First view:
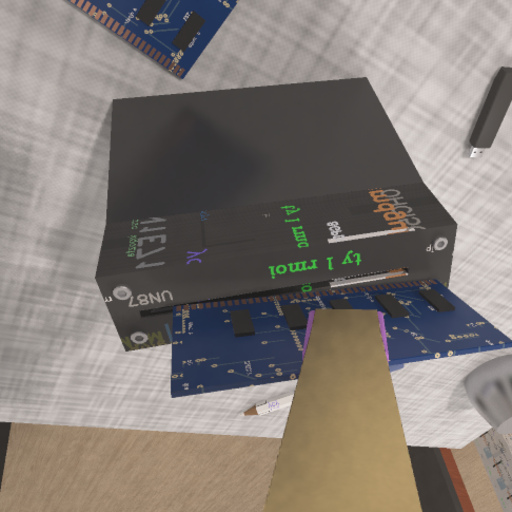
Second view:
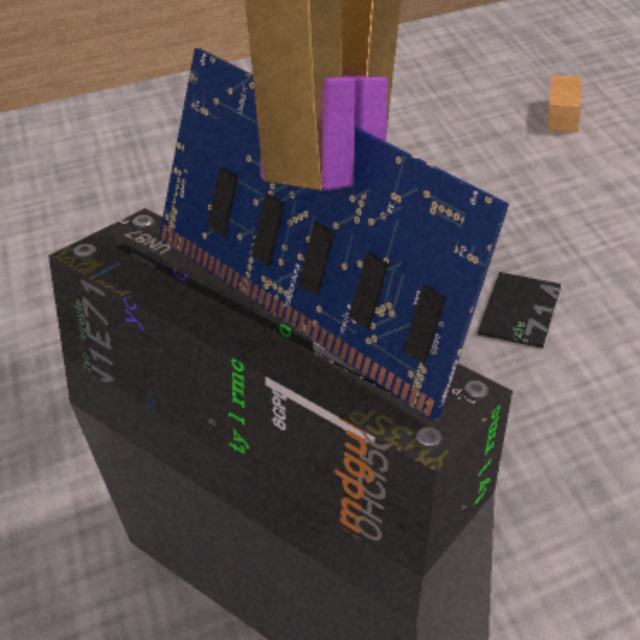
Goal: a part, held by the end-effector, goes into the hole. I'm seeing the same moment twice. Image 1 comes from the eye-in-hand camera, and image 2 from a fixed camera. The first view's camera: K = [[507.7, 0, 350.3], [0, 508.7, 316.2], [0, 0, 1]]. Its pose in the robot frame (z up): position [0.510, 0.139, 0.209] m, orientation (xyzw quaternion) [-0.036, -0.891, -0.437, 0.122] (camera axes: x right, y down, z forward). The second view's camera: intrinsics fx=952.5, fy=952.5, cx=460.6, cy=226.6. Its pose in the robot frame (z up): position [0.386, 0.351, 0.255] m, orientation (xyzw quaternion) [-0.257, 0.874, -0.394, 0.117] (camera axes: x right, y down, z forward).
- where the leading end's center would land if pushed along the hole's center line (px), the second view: (285,333)
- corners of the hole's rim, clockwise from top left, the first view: (143,310), (404,268), (404,274), (145,317)
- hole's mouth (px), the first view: (280,291)

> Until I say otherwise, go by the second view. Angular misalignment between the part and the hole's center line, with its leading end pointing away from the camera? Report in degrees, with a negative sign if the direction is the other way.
-9
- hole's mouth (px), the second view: (252,314)
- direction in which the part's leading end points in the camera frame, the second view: [-0.28, 0.90, 0.34]
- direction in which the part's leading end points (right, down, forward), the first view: [-0.29, -0.41, 0.86]
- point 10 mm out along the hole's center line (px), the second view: (251,276)

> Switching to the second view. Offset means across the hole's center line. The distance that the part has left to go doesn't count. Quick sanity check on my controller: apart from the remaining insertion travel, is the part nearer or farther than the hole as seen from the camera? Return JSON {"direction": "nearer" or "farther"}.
{"direction": "nearer"}
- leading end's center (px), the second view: (285,320)
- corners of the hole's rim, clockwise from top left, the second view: (118,248), (126,243), (408,391), (401,397)

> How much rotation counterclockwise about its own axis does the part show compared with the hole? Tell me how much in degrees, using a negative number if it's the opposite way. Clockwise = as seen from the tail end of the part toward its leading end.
-5

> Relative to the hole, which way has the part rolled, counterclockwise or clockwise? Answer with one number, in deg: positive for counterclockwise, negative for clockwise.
-5

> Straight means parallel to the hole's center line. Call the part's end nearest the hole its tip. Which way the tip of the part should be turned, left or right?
It should be turned to the right.

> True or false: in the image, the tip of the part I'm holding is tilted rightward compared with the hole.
False
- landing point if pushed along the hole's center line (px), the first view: (311,287)
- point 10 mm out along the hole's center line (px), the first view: (285,312)
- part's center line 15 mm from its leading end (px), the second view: (301,256)
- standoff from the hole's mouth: 3 mm
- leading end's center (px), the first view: (313,293)
